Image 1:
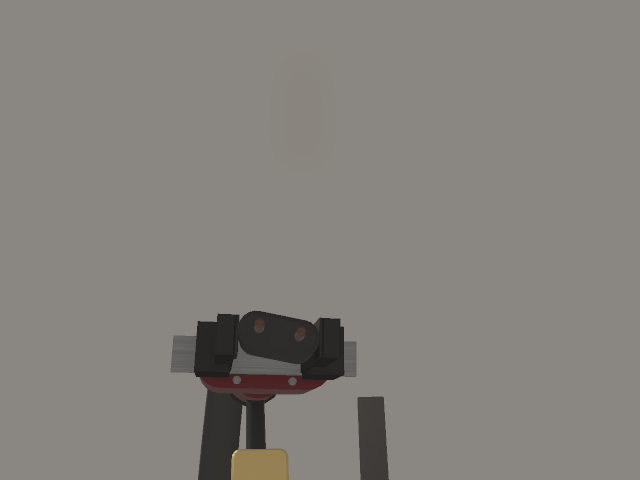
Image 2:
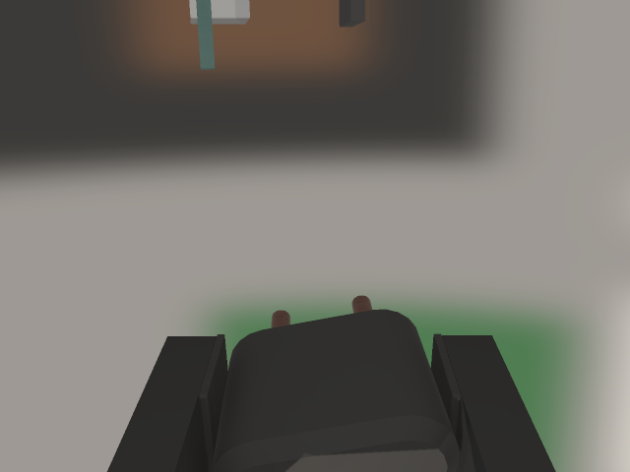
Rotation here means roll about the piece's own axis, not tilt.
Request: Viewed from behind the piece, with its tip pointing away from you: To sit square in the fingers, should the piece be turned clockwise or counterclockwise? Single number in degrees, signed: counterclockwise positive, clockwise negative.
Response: -9.8

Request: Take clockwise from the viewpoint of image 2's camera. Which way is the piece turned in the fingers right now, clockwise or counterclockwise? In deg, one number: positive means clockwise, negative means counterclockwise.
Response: -9.8

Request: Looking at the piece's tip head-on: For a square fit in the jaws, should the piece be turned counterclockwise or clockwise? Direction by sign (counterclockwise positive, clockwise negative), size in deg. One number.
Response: 9.8
